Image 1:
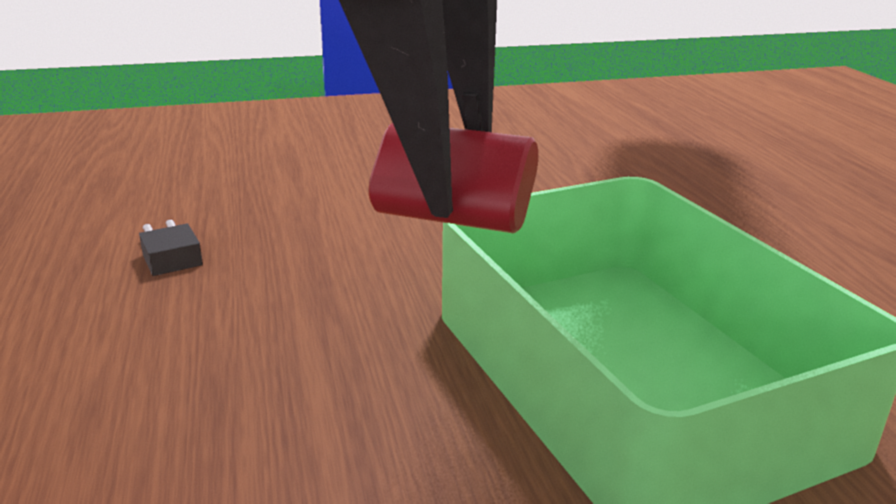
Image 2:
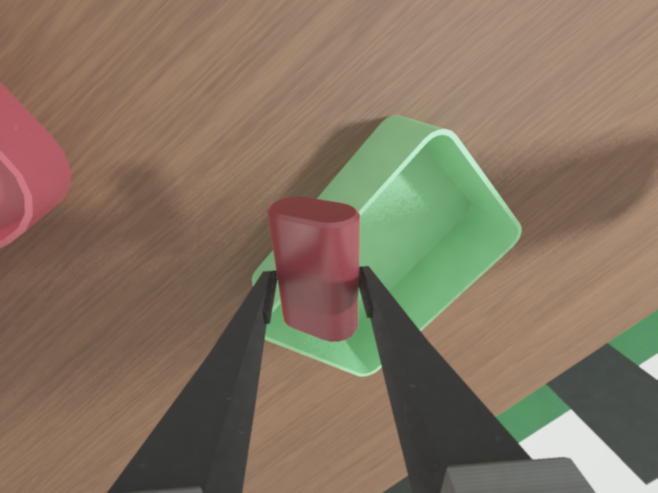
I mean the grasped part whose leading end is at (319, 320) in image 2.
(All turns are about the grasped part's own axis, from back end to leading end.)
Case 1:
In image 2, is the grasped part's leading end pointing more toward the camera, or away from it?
Away
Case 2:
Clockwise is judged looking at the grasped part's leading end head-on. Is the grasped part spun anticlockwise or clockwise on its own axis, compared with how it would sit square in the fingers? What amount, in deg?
Anticlockwise, 31.3°
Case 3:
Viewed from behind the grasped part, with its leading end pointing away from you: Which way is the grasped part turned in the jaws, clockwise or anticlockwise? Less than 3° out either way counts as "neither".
Clockwise
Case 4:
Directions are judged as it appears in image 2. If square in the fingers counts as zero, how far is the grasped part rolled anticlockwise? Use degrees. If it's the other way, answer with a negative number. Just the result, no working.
-31.3
